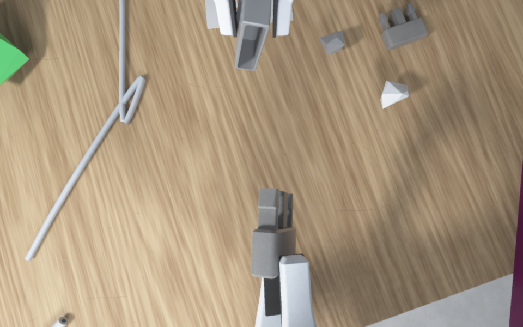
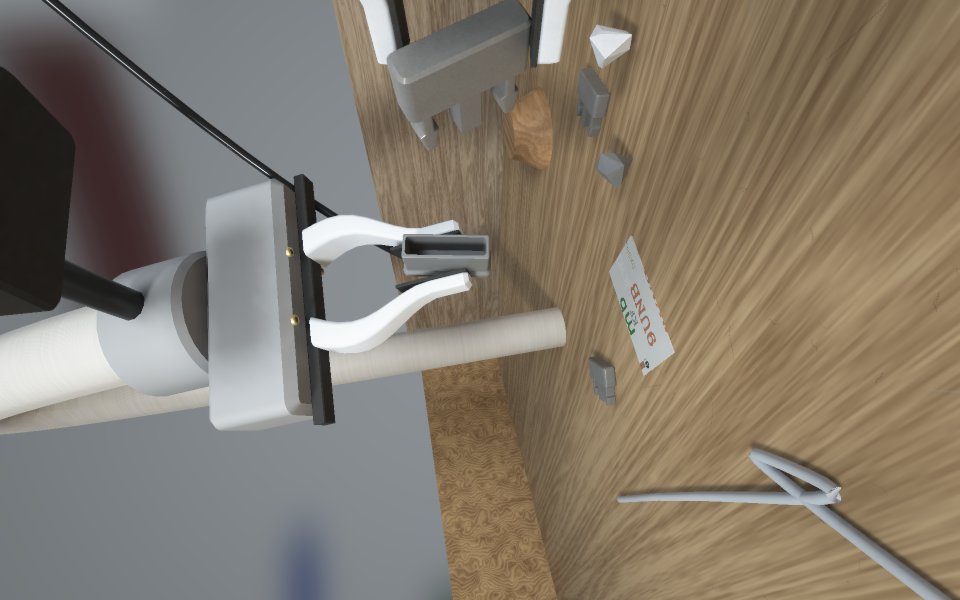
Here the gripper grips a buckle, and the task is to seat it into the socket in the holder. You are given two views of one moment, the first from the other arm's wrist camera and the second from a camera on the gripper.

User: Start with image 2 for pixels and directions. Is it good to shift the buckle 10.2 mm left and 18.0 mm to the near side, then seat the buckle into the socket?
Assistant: Not yet. Swing the buckle's tail end 2 deg right, pivoting on its leading end. Turn it 29 deg clockwise, as seen from its tail end. Then make that move, and guide it straight in.
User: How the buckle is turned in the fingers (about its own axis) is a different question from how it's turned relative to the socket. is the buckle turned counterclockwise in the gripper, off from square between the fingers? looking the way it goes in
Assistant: yes
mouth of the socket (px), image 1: [249, 50]
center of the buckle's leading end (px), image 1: [278, 191]
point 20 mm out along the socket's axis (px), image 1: [247, 92]
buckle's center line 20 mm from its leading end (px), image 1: [276, 235]
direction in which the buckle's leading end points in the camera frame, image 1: [0.04, -0.98, 0.18]
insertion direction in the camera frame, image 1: [0.06, -0.99, 0.14]
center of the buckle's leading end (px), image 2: [466, 120]
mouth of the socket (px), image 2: [445, 245]
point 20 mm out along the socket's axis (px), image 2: [443, 227]
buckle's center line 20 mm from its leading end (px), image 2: [462, 77]
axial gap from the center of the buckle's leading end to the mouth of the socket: 62.9 mm
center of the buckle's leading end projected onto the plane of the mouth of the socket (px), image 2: [466, 206]
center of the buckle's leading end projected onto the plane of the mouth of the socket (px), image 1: [284, 65]
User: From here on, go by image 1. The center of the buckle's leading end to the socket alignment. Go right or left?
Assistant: left
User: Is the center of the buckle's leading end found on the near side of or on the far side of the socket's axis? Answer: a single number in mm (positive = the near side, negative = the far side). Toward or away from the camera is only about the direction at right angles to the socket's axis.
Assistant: -11.9
